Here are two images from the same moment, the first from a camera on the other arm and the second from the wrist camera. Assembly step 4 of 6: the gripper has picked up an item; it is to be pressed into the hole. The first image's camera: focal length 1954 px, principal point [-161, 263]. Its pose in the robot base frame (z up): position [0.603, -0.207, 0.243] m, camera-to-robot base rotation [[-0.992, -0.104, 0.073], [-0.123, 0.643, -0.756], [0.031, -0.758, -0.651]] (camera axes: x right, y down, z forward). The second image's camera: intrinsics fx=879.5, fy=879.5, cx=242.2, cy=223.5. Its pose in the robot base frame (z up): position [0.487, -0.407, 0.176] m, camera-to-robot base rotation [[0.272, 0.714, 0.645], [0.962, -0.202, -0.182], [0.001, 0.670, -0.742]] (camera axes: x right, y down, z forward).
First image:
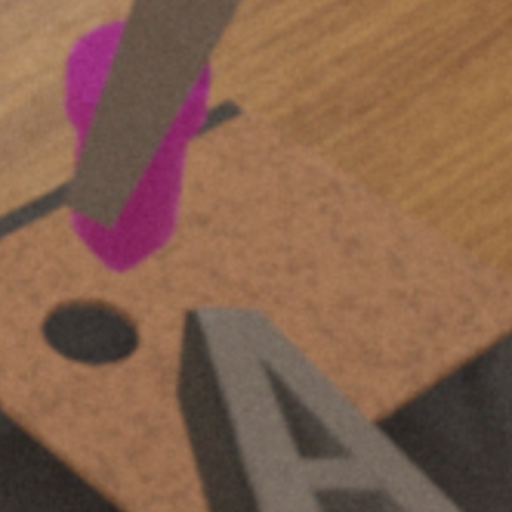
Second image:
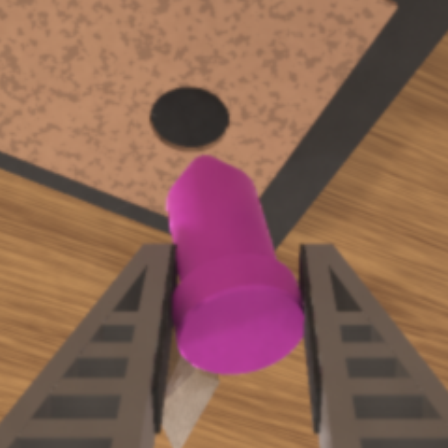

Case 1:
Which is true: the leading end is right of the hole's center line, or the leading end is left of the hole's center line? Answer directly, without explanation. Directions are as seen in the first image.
Right

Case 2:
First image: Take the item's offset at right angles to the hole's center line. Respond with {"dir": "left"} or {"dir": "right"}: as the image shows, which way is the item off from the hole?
{"dir": "right"}

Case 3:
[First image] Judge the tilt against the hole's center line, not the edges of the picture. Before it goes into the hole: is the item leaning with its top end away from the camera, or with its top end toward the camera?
toward

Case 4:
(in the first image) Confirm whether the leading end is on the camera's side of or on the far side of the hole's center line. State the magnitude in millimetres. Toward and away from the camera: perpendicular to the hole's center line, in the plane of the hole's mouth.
4.2 mm to the camera's side

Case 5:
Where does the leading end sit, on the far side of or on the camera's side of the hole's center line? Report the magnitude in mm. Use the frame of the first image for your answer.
4.2 mm to the camera's side

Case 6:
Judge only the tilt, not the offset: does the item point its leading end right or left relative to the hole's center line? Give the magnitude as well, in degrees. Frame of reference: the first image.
2 degrees right
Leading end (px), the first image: [119, 258]
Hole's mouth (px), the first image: [90, 330]
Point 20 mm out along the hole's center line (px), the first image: [105, 236]
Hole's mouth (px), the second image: [189, 120]
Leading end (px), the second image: [204, 166]
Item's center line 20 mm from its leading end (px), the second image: [221, 239]
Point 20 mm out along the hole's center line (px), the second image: [185, 182]
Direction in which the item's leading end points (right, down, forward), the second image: [-0.18, -0.66, 0.73]
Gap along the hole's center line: 19.4 mm
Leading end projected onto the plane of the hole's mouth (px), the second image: [207, 106]
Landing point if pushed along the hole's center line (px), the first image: [104, 350]

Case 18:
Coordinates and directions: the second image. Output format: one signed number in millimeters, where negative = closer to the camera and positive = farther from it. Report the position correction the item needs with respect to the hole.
3.7

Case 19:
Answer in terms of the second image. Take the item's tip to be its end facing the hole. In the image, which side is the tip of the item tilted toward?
Left

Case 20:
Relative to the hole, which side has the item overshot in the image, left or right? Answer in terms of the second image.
Right

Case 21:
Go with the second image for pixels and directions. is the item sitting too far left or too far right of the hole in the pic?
too far right
